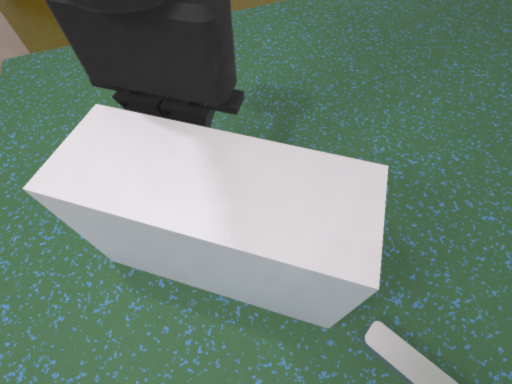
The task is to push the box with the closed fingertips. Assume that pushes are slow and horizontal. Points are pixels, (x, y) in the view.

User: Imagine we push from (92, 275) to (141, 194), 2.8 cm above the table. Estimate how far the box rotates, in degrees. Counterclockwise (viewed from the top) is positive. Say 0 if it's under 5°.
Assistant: -32
